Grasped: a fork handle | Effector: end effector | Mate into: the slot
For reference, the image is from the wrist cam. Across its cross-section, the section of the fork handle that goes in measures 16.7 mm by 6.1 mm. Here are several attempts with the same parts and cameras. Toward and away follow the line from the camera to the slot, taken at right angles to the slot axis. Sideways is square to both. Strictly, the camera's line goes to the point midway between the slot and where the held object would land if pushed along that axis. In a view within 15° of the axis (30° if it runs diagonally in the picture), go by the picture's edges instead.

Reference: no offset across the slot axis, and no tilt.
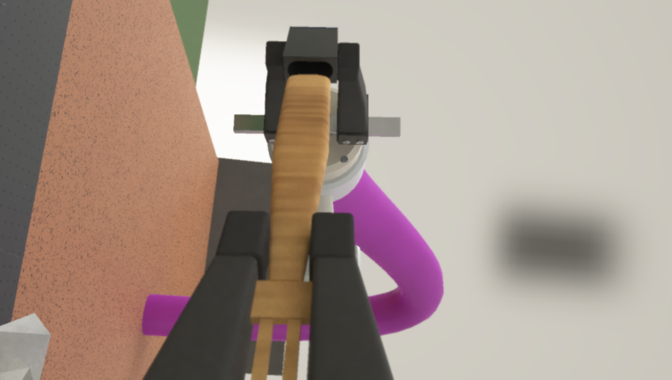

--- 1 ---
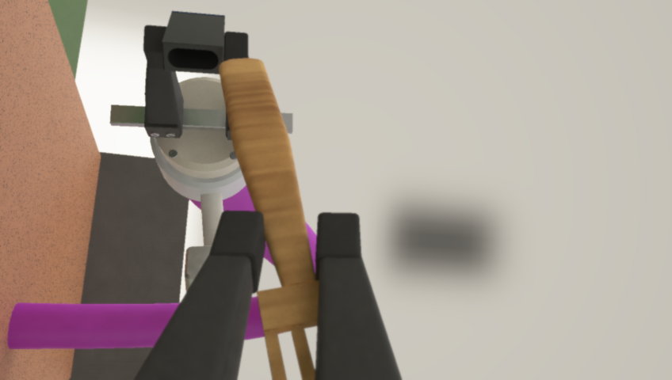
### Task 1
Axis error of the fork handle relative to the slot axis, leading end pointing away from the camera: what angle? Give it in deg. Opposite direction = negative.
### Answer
-3
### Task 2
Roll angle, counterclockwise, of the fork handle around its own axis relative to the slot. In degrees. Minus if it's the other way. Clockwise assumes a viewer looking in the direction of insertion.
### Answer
+6
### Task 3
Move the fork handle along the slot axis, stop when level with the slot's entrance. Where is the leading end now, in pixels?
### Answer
[240, 60]
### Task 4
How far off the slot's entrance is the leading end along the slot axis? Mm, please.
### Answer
2.8 mm

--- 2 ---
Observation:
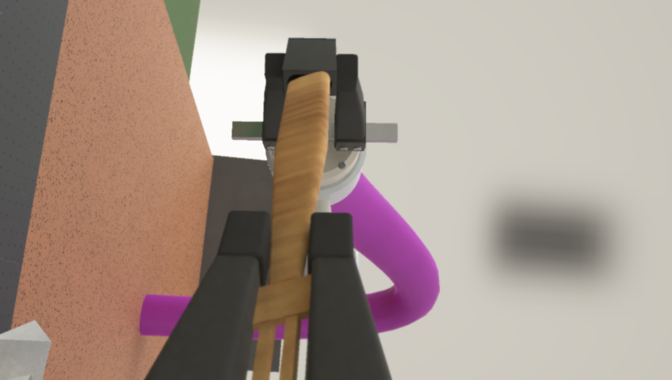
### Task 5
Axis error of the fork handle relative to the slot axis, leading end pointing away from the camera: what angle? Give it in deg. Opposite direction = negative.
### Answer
+1
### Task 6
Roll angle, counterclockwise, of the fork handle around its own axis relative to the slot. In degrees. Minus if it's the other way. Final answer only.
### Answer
+21
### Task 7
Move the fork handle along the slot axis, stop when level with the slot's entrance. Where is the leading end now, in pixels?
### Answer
[309, 71]
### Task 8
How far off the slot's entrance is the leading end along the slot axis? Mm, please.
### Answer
7.9 mm

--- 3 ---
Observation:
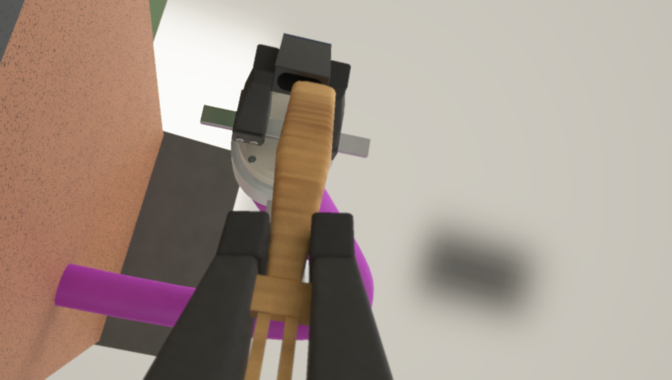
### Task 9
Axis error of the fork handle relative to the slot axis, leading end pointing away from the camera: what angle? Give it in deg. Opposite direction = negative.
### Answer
+2
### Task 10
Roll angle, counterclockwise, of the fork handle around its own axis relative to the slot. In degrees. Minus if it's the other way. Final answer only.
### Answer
+2
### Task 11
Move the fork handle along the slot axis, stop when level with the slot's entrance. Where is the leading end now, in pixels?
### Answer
[314, 85]
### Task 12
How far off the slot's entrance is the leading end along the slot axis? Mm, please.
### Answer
1.7 mm

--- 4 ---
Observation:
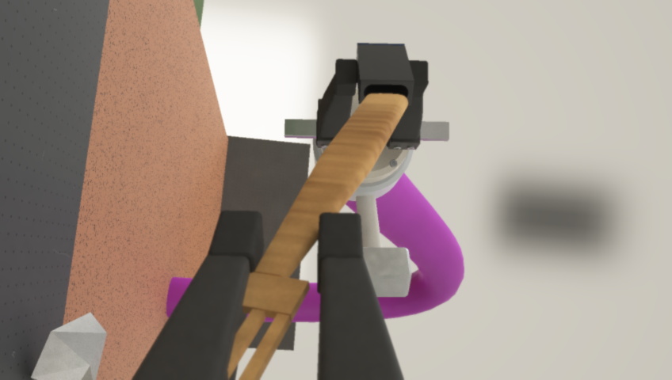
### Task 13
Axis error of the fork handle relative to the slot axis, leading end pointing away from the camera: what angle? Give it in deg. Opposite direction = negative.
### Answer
+10
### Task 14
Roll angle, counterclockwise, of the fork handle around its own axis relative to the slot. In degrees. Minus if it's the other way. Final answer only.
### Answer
+7
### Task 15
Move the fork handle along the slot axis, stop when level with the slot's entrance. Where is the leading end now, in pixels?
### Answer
[386, 84]
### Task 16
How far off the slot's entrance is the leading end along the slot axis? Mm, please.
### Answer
11.8 mm

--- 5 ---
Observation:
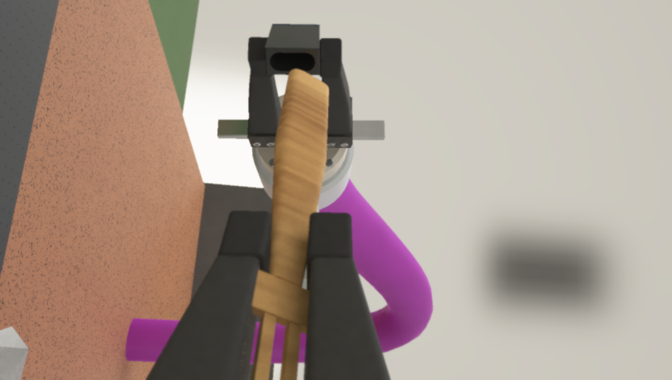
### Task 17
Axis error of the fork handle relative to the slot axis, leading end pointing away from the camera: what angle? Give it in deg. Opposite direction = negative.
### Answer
-3
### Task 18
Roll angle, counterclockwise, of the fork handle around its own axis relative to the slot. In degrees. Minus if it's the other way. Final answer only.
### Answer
-29
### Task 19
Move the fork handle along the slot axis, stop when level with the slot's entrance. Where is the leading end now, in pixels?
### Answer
[309, 69]
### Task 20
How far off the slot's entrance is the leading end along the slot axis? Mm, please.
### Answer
11.8 mm

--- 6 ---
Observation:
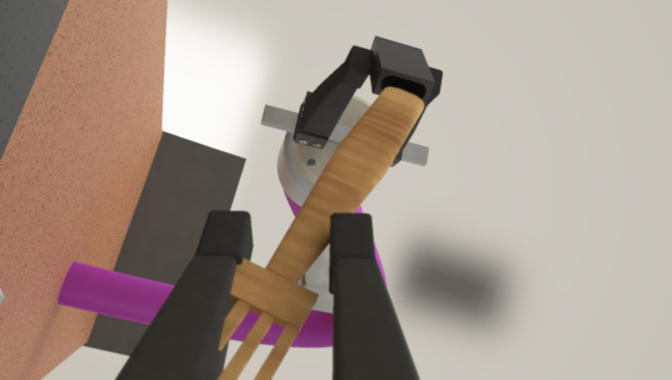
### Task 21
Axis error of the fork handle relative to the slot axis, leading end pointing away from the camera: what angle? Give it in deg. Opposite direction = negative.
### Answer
+9
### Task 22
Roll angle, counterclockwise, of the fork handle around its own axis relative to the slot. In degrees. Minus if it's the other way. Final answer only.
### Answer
+1
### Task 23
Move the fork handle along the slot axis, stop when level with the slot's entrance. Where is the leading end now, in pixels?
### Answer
[404, 92]
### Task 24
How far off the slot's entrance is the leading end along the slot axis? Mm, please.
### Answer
3.9 mm

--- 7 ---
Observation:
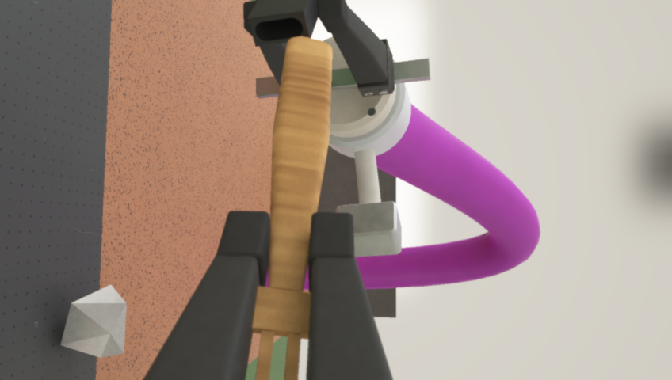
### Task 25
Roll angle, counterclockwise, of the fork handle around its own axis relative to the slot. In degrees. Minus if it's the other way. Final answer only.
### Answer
-23
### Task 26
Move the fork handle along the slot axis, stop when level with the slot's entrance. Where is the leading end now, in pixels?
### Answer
[311, 40]
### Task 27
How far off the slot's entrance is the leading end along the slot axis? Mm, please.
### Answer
2.0 mm
